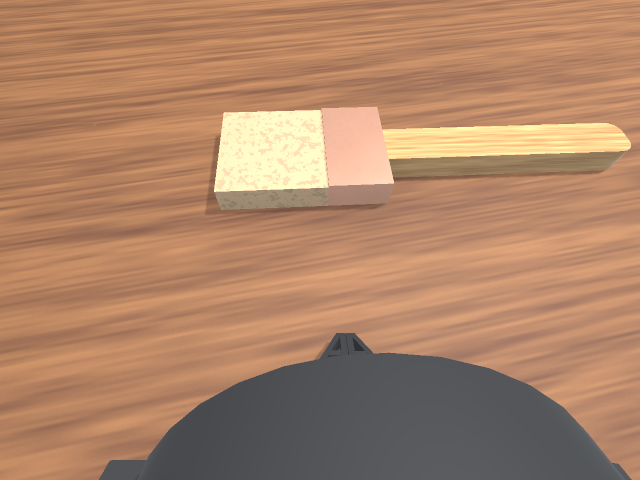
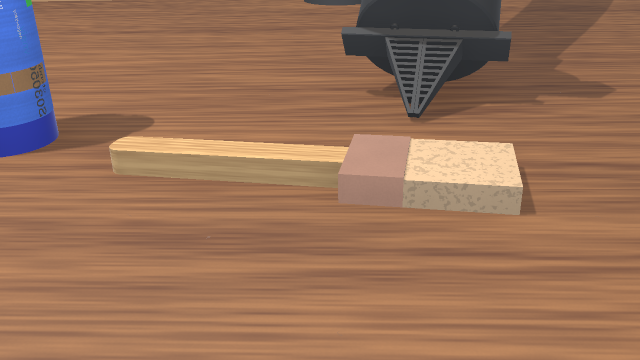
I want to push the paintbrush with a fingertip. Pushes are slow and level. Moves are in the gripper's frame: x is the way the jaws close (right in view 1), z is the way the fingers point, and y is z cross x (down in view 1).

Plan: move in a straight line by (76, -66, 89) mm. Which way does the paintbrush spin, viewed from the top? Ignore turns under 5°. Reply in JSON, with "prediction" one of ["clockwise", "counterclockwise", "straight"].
{"prediction": "counterclockwise"}

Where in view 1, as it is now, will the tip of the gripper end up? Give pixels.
(490, 116)

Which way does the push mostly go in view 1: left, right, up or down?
up

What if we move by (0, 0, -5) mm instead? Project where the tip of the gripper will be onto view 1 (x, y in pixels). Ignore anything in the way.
(346, 347)

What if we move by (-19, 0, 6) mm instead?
(288, 326)
